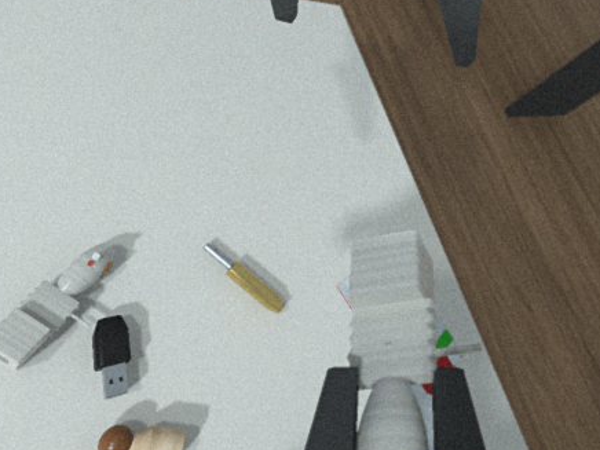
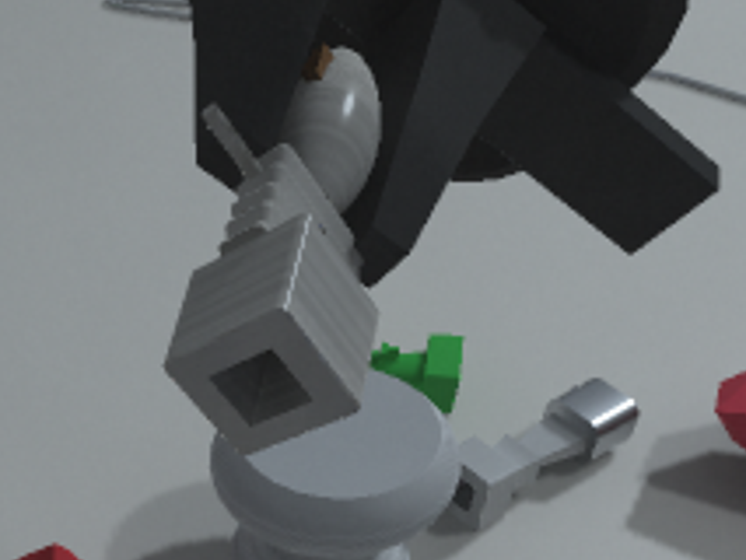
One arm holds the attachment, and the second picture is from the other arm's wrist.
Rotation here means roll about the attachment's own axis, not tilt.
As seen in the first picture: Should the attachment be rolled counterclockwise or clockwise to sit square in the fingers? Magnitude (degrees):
Clockwise, 18 deg
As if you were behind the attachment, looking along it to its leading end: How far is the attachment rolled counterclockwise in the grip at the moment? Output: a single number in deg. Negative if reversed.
+18
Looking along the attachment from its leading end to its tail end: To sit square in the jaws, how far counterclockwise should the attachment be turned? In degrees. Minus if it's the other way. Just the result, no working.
+18
